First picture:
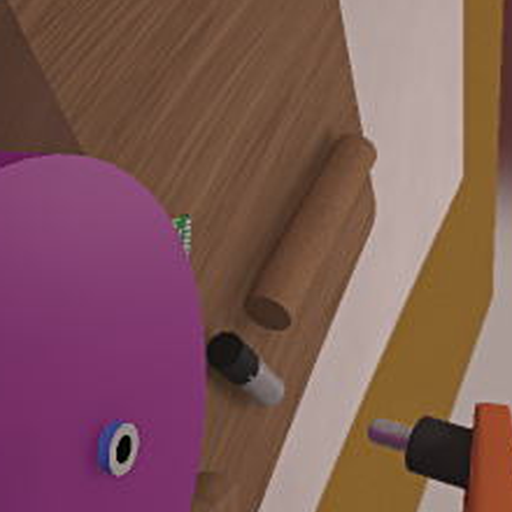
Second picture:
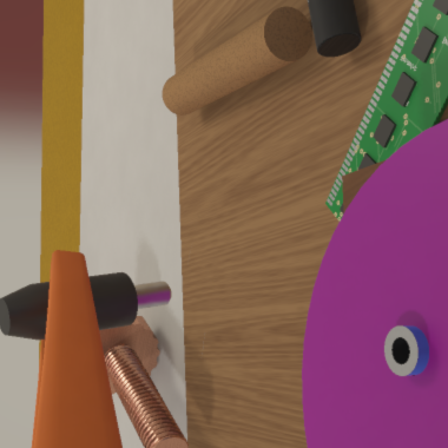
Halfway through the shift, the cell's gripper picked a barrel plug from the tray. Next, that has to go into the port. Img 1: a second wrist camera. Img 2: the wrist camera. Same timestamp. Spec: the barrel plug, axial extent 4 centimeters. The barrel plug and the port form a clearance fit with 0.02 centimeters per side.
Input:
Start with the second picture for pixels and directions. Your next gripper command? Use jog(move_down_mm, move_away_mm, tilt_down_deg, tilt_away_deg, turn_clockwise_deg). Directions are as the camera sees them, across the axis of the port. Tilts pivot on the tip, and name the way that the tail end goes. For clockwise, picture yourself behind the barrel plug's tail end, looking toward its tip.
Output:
jog(13.8, -22.7, -7, 9, 0)
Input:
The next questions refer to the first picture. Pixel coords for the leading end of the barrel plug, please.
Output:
(372, 429)
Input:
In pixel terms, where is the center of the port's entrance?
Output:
(123, 449)
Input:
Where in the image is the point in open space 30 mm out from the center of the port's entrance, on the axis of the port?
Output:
(256, 483)
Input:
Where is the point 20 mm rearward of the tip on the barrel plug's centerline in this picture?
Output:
(459, 456)
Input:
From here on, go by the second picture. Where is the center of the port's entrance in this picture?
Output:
(400, 350)
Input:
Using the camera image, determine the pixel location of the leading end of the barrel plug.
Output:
(167, 292)
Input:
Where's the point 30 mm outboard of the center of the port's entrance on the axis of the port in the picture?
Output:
(274, 354)
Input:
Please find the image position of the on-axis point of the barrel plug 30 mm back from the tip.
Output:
(45, 310)
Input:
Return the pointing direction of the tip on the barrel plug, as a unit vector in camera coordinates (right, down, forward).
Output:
[0.90, -0.13, 0.41]
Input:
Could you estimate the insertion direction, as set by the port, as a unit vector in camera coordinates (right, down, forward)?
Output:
[0.97, -0.01, 0.26]
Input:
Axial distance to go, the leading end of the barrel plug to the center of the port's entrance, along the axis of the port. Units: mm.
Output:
43.8 mm
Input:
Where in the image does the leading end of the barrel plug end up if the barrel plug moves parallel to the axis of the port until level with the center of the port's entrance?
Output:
(336, 291)
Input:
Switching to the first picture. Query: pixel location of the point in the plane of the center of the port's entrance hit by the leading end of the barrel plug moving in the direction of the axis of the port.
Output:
(188, 389)
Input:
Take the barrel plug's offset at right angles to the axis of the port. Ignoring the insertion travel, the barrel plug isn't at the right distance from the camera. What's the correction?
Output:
Bring it closer to the camera.
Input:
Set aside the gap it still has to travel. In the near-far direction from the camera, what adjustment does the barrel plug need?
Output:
Move it nearer the camera.
